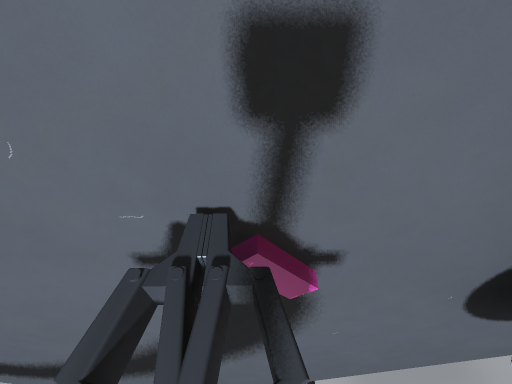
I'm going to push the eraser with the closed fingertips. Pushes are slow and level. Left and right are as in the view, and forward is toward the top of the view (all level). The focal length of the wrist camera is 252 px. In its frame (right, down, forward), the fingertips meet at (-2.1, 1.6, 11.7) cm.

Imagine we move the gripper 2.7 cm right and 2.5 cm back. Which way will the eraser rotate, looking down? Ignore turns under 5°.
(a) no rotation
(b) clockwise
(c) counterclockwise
b

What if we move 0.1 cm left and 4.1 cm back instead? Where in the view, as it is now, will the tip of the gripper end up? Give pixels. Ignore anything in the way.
(219, 269)

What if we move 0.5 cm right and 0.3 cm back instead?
(222, 229)

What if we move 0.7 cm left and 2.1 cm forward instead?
(187, 194)
